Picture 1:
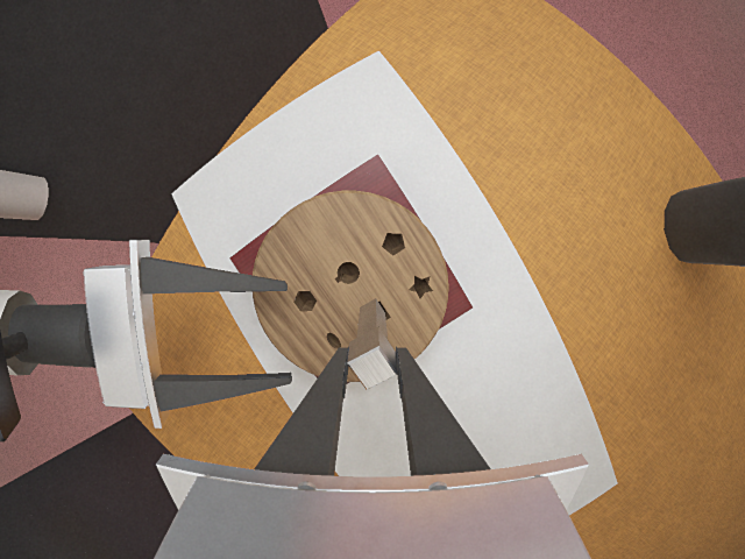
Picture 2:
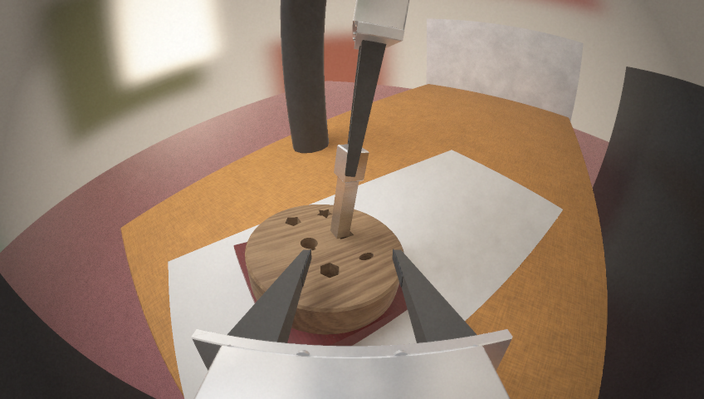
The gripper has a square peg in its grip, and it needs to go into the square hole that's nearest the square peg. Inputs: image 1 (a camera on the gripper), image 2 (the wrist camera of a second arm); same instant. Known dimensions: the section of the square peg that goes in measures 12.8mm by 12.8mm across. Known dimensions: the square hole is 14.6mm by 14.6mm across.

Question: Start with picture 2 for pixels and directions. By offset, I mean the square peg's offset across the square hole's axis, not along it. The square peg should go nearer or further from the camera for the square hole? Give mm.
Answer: Further, 3.0 mm.

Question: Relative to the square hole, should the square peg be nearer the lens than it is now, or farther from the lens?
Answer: Farther

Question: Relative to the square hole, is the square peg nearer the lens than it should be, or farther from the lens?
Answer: Nearer

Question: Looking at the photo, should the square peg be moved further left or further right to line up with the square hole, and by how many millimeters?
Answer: Further right, 3.5 mm

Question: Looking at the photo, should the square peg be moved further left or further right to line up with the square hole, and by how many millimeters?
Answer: Further right, 3.5 mm

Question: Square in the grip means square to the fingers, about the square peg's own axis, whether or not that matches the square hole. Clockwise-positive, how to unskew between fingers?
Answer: +31°

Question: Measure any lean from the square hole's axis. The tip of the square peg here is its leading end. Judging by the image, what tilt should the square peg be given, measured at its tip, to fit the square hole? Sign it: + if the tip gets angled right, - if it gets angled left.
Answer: 3°

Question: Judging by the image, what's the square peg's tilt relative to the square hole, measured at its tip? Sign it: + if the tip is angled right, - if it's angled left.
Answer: -3°

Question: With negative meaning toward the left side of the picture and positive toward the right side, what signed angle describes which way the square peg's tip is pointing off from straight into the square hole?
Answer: -3°
